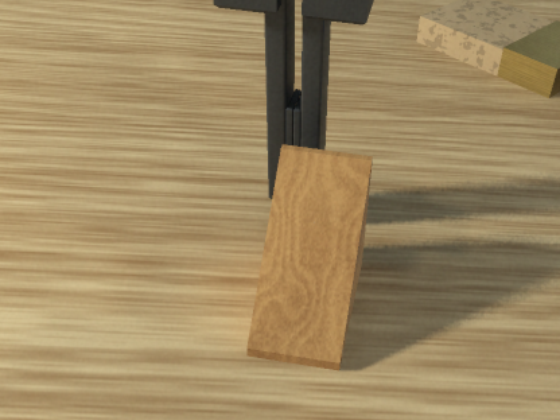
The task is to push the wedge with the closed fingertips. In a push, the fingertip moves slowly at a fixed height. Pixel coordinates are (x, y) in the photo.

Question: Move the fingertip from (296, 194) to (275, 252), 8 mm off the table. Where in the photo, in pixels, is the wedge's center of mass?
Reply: (314, 257)

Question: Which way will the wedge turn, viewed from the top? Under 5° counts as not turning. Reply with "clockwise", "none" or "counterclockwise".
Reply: counterclockwise
